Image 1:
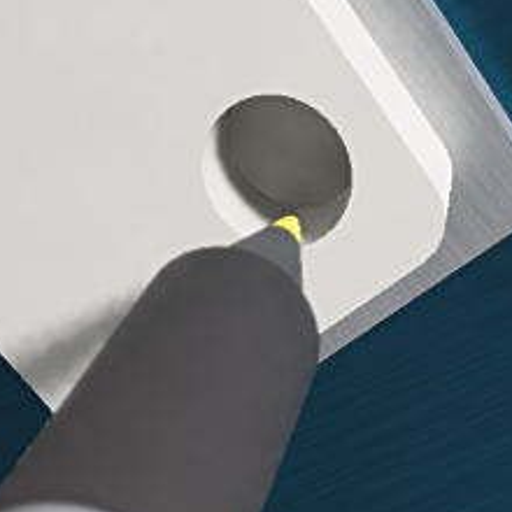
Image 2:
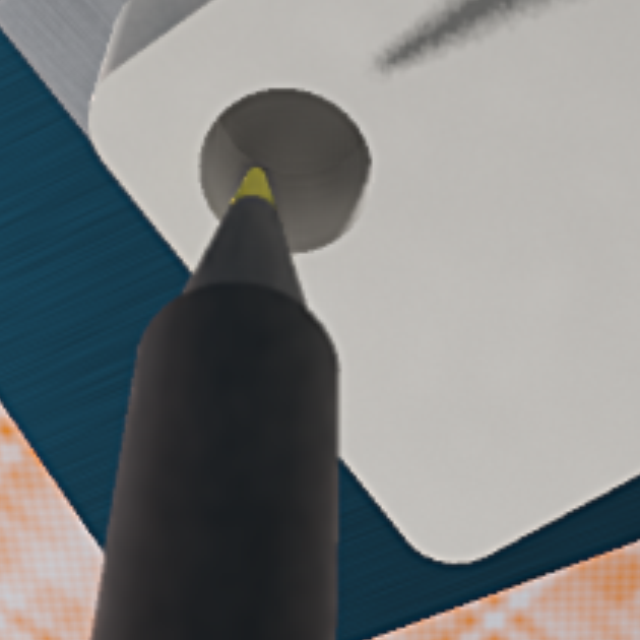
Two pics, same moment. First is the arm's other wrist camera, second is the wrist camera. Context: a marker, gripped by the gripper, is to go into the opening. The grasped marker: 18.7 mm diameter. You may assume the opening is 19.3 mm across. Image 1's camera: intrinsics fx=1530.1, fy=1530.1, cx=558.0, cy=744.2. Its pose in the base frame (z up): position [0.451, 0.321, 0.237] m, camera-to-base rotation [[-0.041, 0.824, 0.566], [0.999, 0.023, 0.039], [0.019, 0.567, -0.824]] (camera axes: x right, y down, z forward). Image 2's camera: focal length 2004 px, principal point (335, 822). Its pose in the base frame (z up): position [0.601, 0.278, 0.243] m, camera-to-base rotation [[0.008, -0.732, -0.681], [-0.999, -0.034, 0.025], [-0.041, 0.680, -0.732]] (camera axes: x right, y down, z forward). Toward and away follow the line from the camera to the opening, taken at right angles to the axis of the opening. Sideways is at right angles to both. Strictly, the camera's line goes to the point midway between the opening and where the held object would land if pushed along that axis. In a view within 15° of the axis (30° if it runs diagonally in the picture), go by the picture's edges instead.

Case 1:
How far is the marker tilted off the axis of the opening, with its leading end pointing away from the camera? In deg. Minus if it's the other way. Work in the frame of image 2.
0
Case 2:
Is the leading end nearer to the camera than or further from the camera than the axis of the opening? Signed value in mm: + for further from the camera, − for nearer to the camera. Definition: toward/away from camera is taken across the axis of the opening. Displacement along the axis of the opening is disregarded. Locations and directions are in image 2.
-3.3
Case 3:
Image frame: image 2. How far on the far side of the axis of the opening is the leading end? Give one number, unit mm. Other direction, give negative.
-3.3
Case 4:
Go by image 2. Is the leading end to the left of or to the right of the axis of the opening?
left
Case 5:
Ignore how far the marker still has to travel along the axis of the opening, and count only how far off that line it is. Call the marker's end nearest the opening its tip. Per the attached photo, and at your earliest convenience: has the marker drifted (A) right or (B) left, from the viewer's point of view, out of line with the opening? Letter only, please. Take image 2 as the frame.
B
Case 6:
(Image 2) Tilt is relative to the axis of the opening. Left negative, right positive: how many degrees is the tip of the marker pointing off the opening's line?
-2°
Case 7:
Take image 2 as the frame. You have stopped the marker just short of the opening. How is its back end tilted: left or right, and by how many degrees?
Right, 2°
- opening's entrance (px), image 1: (277, 173)
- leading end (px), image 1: (290, 224)
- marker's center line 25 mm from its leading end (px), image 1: (256, 287)
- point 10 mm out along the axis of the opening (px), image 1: (266, 194)
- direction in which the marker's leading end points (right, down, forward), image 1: [0.01, -0.57, 0.82]
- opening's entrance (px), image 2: (285, 173)
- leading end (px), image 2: (256, 176)
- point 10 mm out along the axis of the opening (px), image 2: (280, 214)
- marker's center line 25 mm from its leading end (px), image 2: (245, 291)
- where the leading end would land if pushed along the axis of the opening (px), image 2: (261, 139)
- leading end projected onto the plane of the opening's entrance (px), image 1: (299, 204)
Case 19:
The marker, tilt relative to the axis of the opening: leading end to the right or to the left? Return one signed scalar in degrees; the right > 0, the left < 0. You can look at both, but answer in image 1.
2
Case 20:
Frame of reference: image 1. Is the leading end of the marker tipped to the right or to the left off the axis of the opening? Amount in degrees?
2° right
